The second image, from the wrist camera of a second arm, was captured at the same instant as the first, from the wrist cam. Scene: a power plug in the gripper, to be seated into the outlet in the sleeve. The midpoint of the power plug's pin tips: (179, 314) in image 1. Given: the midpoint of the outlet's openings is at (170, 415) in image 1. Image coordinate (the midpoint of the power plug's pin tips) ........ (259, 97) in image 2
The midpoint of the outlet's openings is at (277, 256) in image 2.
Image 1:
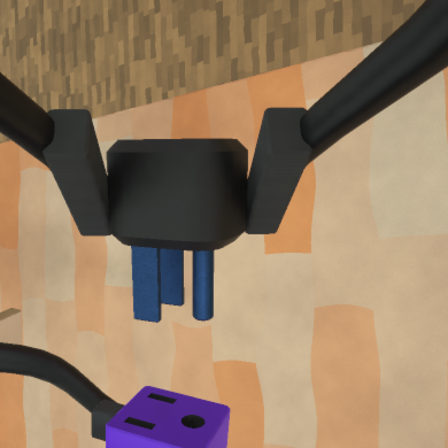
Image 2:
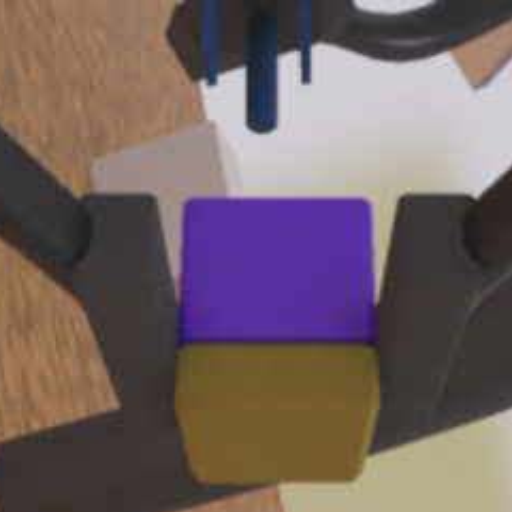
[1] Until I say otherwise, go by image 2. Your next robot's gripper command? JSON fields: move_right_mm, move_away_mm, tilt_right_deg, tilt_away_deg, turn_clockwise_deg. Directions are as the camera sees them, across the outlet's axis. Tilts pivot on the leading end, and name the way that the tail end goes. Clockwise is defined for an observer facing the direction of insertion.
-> {"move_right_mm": 2.4, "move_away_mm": -0.1, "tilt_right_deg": 0, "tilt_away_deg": 4, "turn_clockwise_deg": -2}
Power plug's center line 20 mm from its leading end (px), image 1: (178, 230)
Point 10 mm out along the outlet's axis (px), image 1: (172, 378)
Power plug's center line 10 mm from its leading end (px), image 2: (259, 36)
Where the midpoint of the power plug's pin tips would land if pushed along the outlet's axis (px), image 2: (258, 257)
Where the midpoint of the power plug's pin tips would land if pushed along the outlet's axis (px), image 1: (174, 410)
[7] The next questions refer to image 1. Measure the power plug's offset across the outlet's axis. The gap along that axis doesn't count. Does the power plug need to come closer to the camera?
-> Yes.
